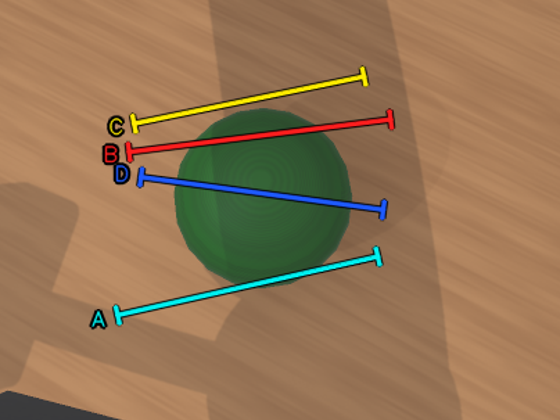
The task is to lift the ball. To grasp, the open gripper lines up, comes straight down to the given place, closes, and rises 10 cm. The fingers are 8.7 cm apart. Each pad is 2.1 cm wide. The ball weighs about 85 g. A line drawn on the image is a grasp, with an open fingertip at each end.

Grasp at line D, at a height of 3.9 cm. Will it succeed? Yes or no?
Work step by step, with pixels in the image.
Open fingertips: (141, 177) and (383, 209)
Way in: clear.
The fingers overlap it by 2.6 cm from their tips.
Width at the pads: 6.1 cm
Once gripped, the pads press on it about 10° from head-on.
Weight: about 85 g
Center of mass: (263, 196), 0.1 cm horizontally from the middle of where it's gripped
The pads can hold that.
Answer: Yes
